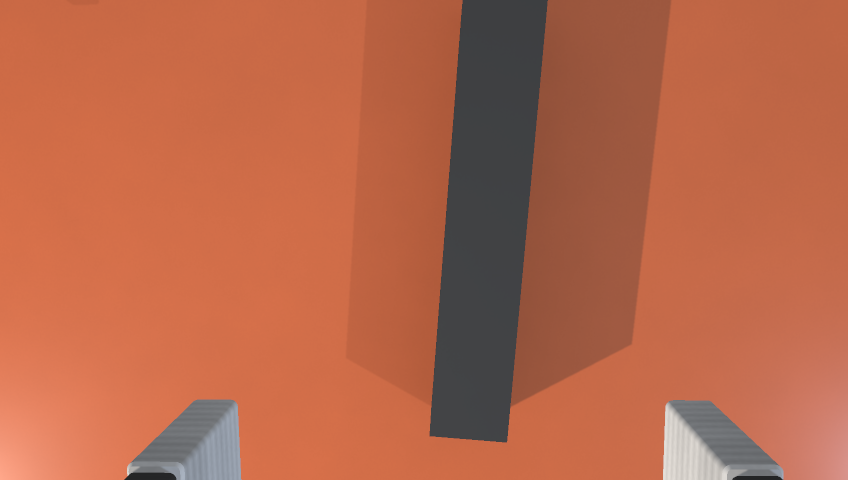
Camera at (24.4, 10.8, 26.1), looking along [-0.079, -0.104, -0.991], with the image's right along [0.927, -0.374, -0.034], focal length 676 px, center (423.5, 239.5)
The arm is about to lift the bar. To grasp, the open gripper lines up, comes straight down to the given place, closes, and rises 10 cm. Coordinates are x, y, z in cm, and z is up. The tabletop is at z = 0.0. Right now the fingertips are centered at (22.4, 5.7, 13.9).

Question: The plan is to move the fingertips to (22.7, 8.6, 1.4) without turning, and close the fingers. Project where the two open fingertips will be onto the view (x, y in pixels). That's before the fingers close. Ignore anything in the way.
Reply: (317, 226) and (535, 225)

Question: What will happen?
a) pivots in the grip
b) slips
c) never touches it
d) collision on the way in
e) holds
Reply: e
